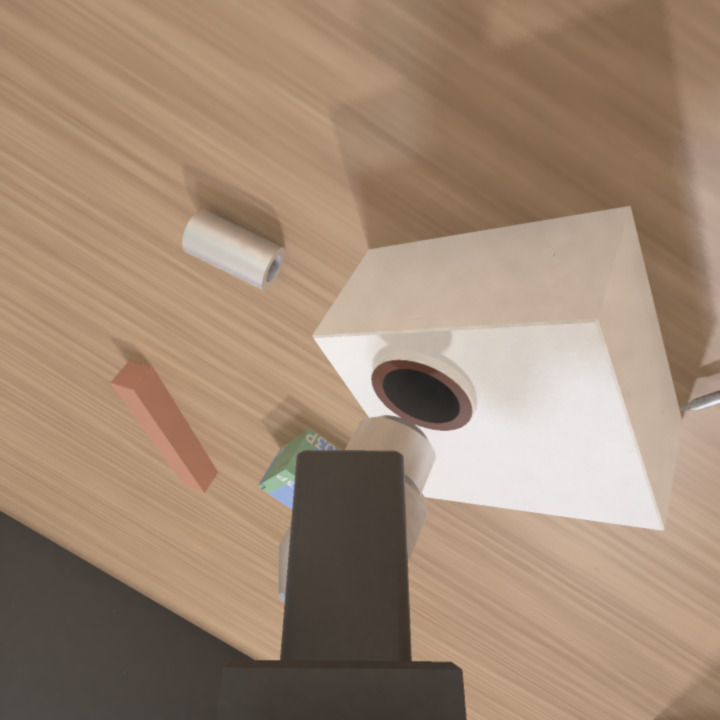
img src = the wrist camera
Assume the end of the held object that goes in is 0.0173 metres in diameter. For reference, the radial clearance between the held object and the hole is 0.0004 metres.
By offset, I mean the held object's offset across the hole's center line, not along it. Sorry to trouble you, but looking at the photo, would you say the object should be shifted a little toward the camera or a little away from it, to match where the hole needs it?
away
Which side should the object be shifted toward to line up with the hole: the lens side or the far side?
the far side
